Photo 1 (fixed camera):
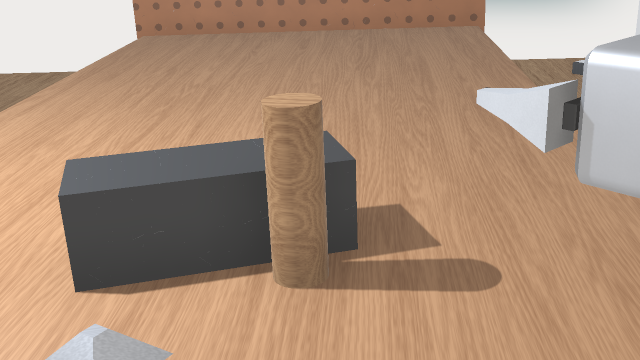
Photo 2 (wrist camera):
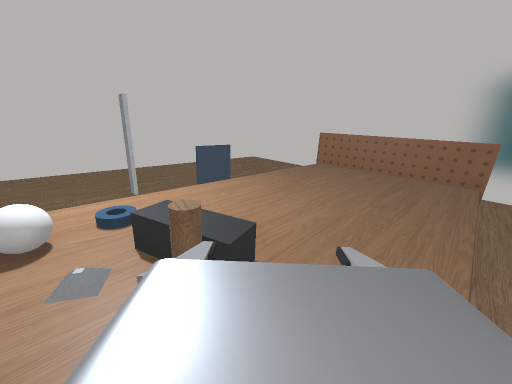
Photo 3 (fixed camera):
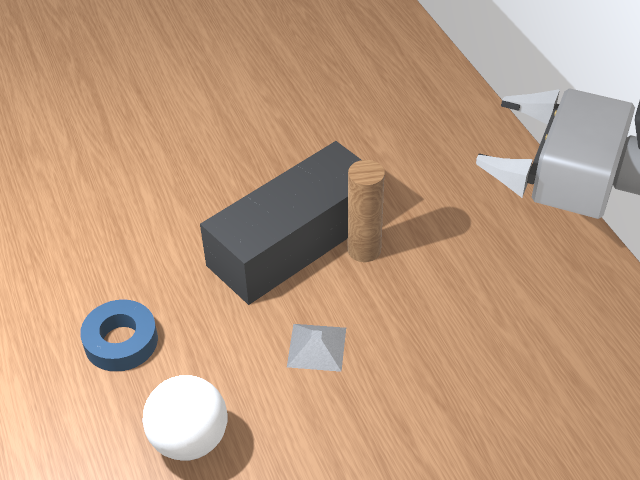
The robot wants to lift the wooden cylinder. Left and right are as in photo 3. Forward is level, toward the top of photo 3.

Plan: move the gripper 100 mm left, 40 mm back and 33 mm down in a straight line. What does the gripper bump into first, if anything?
Nothing
